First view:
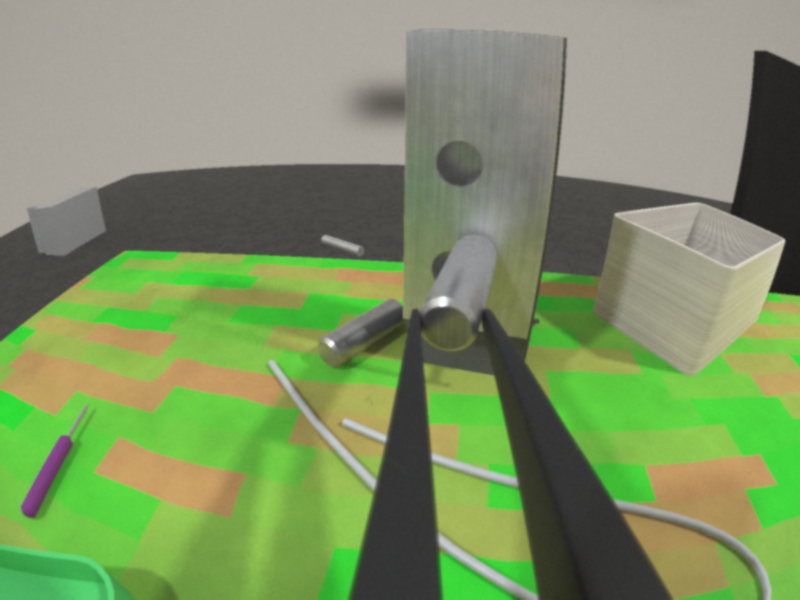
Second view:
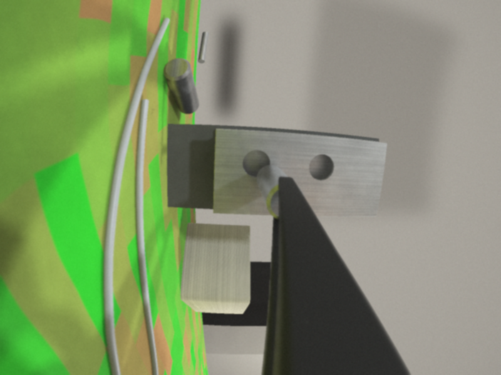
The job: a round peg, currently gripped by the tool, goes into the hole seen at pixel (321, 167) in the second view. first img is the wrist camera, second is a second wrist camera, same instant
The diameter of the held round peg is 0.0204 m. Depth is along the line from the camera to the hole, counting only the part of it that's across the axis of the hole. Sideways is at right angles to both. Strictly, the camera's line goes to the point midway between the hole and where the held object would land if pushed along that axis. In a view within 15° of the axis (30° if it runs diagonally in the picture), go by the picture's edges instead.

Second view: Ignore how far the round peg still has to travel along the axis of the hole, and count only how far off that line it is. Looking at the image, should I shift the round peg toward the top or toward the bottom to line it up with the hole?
Shift it toward the top of the image.
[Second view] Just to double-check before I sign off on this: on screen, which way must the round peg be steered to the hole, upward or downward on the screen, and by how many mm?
Upward, 7.8 mm
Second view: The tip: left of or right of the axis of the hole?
Left
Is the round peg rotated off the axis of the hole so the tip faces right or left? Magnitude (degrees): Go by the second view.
0.0°
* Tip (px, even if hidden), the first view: [475, 254]
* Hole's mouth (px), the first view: [459, 164]
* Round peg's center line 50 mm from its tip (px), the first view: [454, 307]
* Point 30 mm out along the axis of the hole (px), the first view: [444, 178]
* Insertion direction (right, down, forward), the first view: [0.31, -0.45, 0.84]
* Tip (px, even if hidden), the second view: [269, 178]
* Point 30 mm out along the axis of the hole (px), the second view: [335, 174]
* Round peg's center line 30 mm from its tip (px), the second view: [276, 187]
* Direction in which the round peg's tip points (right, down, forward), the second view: [-0.05, -0.22, 0.97]
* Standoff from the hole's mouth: 1.3 mm
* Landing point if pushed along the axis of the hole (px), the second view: [269, 177]
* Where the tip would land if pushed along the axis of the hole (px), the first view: [475, 253]
